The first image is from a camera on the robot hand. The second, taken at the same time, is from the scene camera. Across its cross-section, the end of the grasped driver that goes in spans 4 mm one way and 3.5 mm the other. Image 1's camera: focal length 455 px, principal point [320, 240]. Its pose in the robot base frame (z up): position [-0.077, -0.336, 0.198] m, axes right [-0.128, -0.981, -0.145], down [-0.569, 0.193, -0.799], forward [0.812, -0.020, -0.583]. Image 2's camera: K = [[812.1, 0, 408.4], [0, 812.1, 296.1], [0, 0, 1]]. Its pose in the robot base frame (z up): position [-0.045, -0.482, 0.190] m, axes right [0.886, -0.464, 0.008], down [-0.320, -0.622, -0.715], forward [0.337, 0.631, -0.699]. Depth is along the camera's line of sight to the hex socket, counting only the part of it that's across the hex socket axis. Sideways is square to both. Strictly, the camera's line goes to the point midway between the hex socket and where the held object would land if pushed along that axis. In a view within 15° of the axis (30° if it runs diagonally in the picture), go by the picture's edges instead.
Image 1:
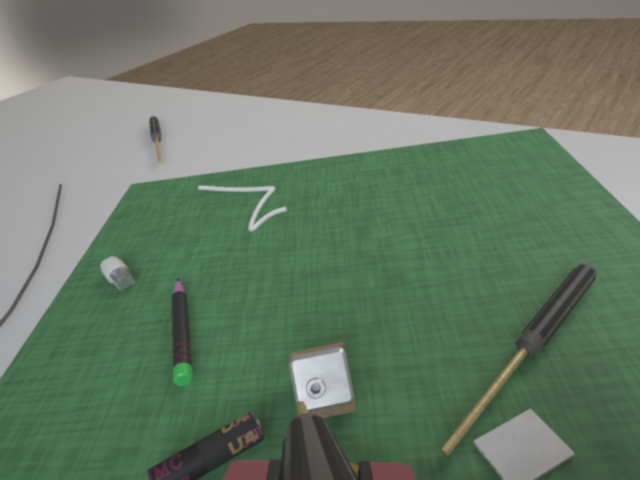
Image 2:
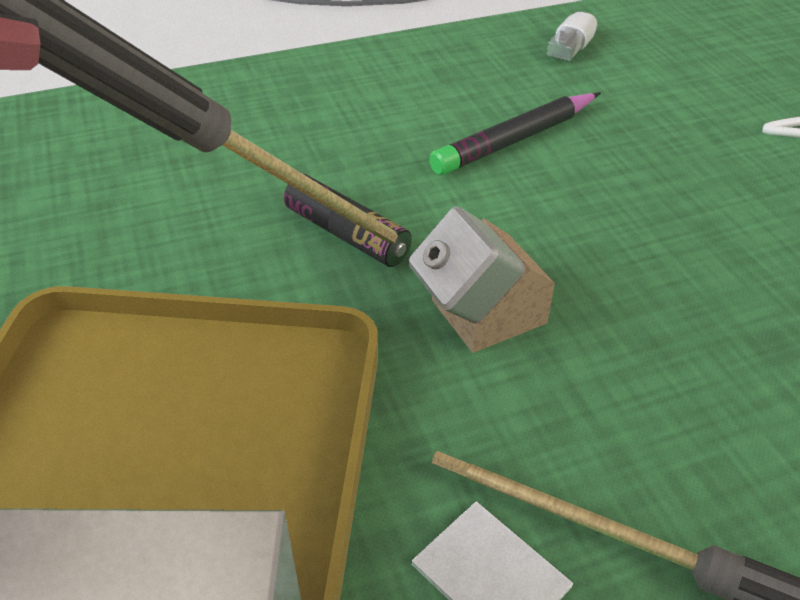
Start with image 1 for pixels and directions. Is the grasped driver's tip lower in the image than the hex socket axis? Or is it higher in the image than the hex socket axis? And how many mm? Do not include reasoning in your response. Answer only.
5.0 mm lower
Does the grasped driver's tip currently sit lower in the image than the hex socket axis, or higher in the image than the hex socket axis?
Lower
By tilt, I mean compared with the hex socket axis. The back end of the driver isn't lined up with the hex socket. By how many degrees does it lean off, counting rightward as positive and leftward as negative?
+4.4°
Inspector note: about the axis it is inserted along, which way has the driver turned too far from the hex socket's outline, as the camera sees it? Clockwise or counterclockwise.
clockwise
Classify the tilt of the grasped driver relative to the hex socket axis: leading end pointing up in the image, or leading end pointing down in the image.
Down
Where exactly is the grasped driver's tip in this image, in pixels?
[300, 405]
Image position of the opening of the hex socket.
[315, 388]
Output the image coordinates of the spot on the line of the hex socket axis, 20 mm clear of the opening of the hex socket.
[314, 396]
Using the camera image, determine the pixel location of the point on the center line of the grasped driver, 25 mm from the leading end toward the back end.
[302, 412]
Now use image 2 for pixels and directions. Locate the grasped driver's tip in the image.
[392, 237]
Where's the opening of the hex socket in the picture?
[433, 253]
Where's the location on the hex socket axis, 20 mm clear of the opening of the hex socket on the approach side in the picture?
[390, 230]
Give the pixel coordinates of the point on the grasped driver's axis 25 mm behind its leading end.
[341, 206]
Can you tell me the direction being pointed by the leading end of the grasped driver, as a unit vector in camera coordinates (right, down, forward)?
[0.53, 0.27, 0.80]
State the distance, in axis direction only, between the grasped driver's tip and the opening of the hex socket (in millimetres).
10.7
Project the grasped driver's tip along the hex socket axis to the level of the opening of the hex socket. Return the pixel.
[414, 249]
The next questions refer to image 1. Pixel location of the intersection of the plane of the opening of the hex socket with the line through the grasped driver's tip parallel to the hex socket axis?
[302, 400]
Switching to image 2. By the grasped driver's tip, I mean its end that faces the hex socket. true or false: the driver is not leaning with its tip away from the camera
false
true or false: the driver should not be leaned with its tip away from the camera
true
